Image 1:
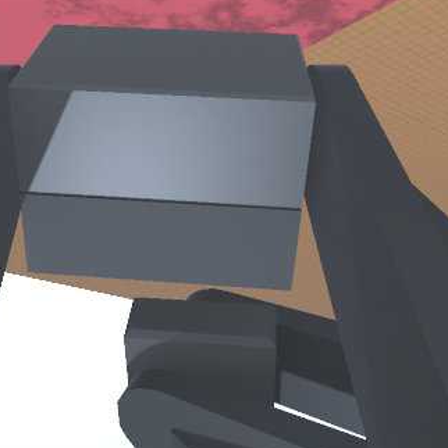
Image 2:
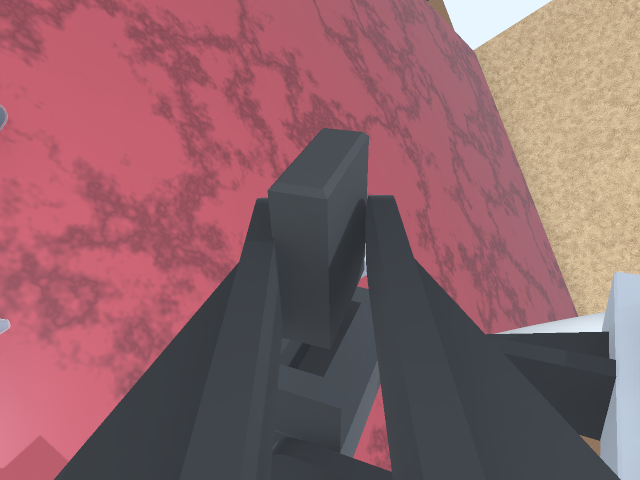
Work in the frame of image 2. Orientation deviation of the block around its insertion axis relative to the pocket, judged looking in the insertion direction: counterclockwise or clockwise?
counterclockwise
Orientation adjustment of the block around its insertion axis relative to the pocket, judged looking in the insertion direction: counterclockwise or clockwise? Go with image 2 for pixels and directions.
clockwise
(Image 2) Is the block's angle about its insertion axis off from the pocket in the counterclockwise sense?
Yes.
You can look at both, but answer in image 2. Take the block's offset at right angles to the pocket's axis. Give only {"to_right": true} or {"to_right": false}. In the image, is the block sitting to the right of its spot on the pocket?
{"to_right": true}
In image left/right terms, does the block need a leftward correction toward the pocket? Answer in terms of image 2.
Yes
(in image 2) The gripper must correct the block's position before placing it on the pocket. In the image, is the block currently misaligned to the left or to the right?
To the right
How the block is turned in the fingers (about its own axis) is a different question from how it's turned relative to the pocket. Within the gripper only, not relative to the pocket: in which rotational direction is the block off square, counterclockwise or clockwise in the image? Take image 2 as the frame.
Clockwise
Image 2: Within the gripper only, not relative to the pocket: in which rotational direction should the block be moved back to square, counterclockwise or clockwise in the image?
Counterclockwise
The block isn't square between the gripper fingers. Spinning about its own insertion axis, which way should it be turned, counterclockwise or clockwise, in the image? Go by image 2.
counterclockwise
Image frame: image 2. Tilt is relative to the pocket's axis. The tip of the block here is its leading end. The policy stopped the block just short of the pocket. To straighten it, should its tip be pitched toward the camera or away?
Its tip should be pitched toward the camera.
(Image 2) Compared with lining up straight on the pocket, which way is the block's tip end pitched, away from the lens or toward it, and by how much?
Away from the lens, 3°
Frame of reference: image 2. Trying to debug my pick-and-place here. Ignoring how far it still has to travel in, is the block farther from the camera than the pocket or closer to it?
Closer
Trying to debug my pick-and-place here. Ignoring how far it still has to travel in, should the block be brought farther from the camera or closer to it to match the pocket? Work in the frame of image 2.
Farther
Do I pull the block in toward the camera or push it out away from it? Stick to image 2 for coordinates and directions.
Push it out away from the camera, 5.8 mm.
